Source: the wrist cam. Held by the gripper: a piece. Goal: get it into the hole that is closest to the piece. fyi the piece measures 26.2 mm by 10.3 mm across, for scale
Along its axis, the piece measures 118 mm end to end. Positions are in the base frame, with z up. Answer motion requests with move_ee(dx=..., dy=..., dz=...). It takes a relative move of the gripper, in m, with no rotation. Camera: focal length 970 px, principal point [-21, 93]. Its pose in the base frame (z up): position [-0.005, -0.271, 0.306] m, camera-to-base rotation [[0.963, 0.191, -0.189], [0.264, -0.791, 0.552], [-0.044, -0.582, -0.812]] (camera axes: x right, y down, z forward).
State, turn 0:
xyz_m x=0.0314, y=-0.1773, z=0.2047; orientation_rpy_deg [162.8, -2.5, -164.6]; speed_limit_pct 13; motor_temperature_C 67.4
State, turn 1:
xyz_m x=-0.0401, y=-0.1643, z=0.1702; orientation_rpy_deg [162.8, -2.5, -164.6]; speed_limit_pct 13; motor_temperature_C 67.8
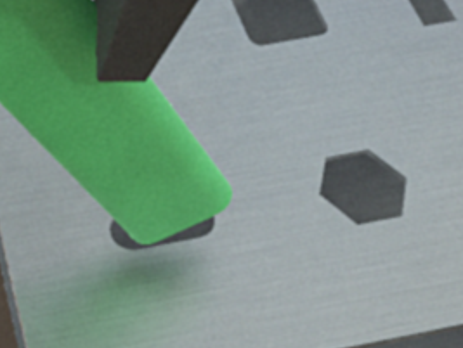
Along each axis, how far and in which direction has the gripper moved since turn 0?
x=-0.0715, y=0.0130, z=-0.0345

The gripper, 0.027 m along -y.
move_ee(dx=0.0000, dy=-0.0270, dz=0.0000)
